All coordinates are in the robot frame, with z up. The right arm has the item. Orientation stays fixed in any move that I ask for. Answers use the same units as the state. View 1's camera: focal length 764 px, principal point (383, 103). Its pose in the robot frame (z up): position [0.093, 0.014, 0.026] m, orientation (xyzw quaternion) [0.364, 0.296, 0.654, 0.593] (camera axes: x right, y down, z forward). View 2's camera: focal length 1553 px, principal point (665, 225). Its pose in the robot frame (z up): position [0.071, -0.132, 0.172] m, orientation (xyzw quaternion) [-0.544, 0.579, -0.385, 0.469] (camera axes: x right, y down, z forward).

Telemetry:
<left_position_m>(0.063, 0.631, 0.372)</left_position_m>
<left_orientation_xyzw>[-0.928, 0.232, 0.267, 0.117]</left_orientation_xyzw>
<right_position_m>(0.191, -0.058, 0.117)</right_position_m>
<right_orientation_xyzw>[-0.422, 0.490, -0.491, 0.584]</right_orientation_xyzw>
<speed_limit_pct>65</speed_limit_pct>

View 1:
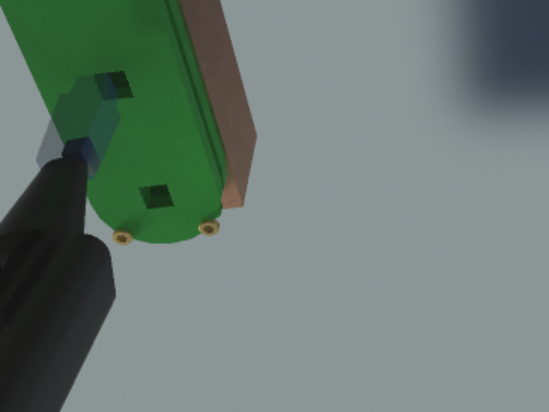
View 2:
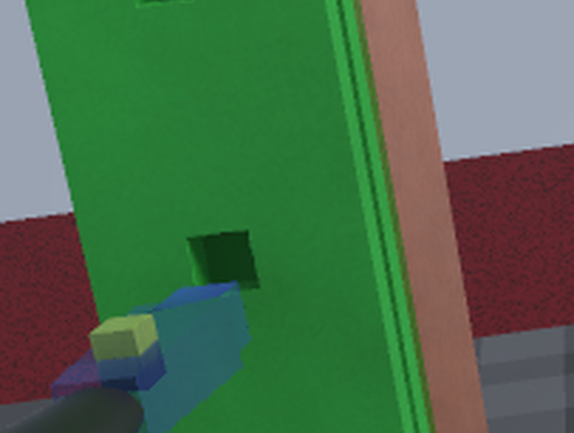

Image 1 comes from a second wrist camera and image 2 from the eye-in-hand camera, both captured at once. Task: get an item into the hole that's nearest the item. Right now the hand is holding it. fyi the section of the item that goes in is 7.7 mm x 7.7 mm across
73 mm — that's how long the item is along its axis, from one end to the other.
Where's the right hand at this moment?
(0.191, -0.058, 0.117)

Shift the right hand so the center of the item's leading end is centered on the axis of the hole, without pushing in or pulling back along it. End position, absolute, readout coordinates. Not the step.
(0.191, -0.058, 0.121)

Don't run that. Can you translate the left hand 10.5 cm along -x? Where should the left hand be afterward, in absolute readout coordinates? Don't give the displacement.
(-0.042, 0.631, 0.372)
